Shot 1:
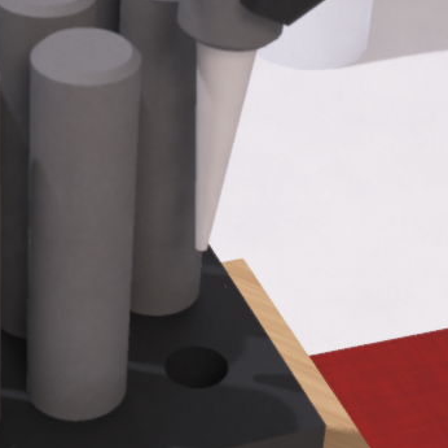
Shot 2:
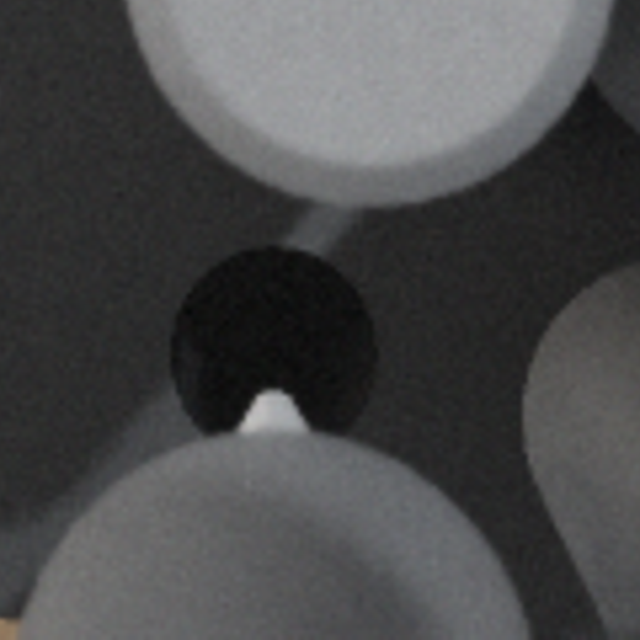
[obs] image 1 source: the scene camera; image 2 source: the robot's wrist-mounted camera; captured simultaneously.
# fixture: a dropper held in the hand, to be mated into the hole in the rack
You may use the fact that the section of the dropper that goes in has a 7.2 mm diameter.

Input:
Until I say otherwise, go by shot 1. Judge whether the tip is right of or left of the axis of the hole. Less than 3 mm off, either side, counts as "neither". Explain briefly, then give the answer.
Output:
Tip at (201, 247), hole at (196, 366)
Gap along the axis ≈ 18.6 mm
Pushed straight in, it lands at (192, 368)
Its miss has a component of 3.9 px left
Scale that way ≈ 7.95 px/mm
Offset = 3.9 / 7.95 = 0.5 mm
So: neither
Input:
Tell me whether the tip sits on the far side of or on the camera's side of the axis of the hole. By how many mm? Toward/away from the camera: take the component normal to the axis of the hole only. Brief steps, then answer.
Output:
Tip at (201, 247), hole at (196, 366)
Gap along the axis ≈ 18.6 mm
Pushed straight in, it lands at (192, 368)
Its miss has a component of 1.7 px towards the camera
Scale that way ≈ 5.22 px/mm
Offset = 1.7 / 5.22 = 0.3 mm
So: 0.3 mm to the camera's side
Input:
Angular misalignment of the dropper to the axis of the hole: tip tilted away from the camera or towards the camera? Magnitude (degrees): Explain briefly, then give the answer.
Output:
Tip at (201, 247)
30 mm back along its center line: (229, 25)
If it were straight, that would be at (217, 27)
The difference has a component of 3.7 px away from the camera
At about 4.22 px/mm, that's 3.7 / 4.22 = 0.9 mm
Its back end leans asin(0.9 / 30) = 2° that way, so its tip points towards the camera
So: 2° towards
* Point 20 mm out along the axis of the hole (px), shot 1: (206, 236)
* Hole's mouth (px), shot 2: (273, 354)
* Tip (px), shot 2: (273, 413)
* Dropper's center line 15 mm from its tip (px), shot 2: (273, 531)
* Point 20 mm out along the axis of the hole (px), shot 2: (274, 439)
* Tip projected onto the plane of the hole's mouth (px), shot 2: (273, 338)
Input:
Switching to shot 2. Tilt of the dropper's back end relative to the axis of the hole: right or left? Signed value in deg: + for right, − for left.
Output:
0
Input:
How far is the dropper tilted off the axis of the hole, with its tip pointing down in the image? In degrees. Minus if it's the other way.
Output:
-3
